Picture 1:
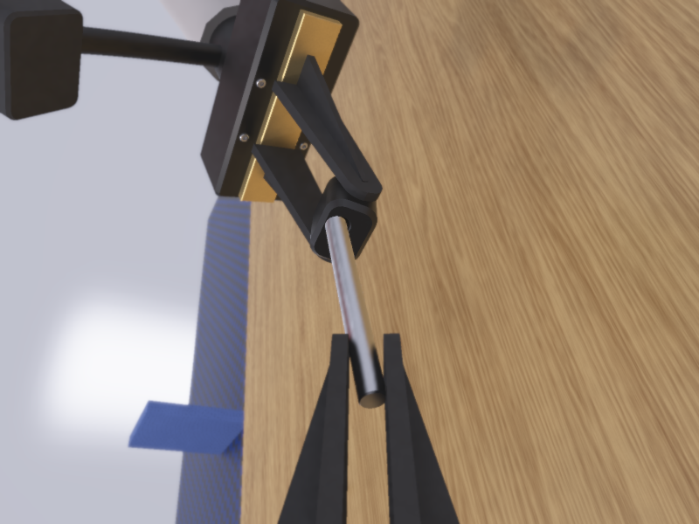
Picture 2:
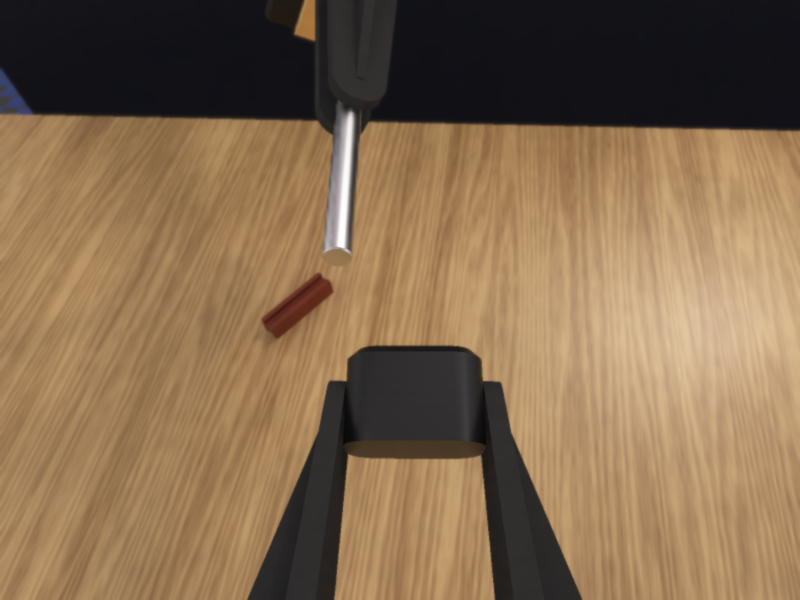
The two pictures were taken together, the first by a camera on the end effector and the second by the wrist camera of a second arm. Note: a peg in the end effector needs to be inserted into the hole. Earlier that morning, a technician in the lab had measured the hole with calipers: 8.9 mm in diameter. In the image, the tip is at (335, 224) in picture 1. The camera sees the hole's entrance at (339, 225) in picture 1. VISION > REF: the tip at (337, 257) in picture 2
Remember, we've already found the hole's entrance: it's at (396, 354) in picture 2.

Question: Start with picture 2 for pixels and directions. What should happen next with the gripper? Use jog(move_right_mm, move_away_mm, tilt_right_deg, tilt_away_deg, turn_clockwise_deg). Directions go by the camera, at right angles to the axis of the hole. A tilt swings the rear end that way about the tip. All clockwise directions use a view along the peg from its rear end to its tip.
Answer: jog(16.2, 5.9, 0, -10, 0)
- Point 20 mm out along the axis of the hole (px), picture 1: (338, 253)
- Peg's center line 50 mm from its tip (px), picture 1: (356, 321)
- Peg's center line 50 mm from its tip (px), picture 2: (347, 131)
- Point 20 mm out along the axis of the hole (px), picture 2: (397, 284)
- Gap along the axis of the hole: 24 mm
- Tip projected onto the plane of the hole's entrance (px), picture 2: (331, 344)
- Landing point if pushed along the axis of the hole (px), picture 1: (337, 191)
